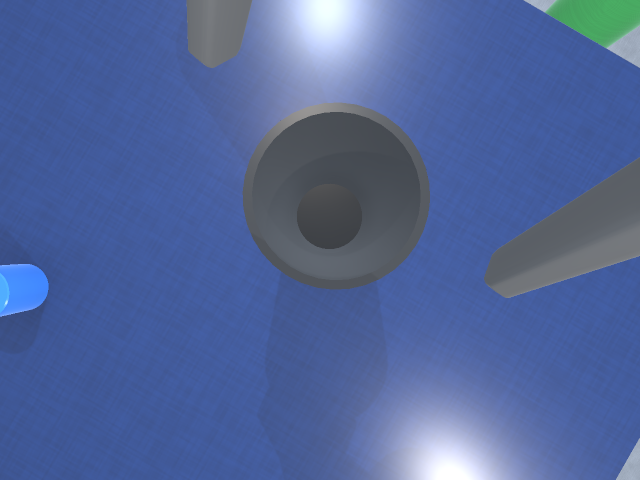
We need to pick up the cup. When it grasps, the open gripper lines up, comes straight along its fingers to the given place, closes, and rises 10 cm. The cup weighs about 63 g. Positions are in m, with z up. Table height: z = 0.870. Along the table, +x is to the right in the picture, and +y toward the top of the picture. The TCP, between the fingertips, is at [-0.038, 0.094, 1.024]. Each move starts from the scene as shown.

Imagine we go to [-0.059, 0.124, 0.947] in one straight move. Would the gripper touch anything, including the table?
Yes

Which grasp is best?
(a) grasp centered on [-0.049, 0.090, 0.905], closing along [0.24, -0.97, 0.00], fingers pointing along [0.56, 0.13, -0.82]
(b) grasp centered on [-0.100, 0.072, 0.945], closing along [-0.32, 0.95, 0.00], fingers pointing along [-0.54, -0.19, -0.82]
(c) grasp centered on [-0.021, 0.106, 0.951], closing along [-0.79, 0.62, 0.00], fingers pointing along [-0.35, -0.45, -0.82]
(a)

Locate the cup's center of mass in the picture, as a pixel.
[331, 209]

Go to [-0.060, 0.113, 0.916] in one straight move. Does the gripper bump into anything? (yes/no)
yes

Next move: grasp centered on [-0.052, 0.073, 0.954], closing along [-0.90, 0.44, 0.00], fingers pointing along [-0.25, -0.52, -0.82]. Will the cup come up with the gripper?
Yes
